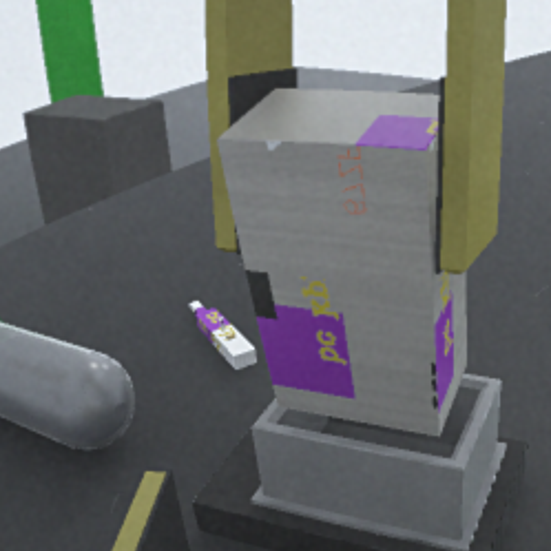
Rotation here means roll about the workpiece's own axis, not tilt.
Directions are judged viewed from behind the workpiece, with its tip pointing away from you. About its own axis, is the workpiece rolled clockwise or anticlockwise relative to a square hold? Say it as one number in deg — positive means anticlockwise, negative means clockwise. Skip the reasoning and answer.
-0.2
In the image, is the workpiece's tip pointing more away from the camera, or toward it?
Away
